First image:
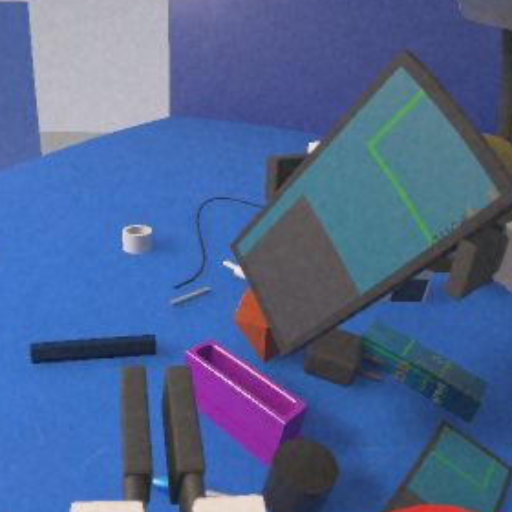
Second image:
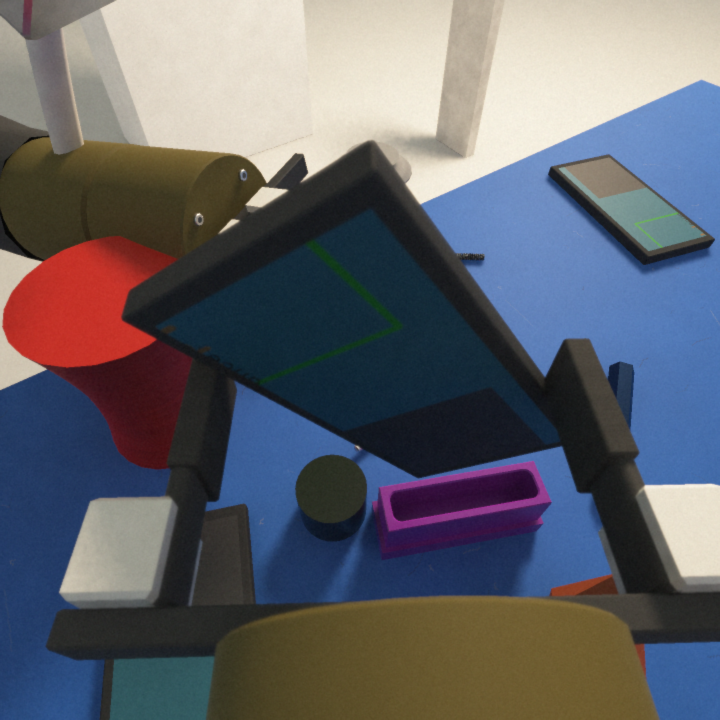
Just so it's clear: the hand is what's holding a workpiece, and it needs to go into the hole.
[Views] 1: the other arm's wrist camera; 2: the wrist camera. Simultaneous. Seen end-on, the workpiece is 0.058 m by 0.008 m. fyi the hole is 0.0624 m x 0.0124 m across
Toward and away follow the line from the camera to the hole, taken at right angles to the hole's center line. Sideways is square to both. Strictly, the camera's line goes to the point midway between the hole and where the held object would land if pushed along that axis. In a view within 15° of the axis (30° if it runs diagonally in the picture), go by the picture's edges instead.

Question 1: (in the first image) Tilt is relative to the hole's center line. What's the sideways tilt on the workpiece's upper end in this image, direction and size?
Right, 28°

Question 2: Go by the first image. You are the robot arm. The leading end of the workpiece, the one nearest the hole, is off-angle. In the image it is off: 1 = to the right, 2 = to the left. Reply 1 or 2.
2

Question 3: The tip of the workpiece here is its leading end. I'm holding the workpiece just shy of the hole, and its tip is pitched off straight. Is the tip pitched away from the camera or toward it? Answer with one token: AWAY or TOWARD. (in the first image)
AWAY

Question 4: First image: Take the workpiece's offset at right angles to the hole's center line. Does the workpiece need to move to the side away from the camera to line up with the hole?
No

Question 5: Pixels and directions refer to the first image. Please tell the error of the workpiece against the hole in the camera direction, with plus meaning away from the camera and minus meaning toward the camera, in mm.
+2.5 mm

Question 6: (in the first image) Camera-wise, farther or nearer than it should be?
Farther

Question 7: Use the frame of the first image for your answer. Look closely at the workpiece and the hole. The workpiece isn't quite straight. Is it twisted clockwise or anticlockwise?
clockwise

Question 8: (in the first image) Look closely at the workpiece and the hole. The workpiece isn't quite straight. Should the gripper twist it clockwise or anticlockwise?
anticlockwise

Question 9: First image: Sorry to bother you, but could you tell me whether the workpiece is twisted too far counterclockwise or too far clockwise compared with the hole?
Clockwise

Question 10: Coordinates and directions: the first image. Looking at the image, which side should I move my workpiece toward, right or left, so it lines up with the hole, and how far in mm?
Left, 1.5 mm
